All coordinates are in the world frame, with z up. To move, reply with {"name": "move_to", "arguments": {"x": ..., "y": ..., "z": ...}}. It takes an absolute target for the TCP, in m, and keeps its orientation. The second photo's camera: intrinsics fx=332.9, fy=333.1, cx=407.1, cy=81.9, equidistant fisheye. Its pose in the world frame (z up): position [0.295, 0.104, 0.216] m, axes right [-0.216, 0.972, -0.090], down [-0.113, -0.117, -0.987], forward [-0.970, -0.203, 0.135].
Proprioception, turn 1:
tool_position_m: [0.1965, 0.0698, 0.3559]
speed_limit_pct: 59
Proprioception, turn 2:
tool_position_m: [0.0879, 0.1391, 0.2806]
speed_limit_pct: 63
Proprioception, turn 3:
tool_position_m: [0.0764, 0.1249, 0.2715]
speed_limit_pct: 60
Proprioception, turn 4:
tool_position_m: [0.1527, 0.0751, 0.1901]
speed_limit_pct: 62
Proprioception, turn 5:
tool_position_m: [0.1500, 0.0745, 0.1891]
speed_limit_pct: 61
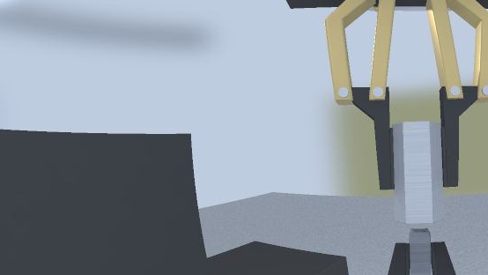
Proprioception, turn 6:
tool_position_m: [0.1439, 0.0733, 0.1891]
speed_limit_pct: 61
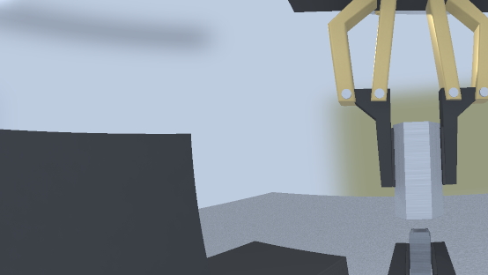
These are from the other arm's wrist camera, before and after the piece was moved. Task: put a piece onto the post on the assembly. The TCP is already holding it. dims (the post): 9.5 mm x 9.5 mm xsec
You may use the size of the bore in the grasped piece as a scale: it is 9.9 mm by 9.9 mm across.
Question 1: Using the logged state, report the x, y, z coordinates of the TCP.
[0.1439, 0.0733, 0.1891]
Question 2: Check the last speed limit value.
61%
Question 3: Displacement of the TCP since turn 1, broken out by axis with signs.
[-0.0526, 0.0035, -0.1668]
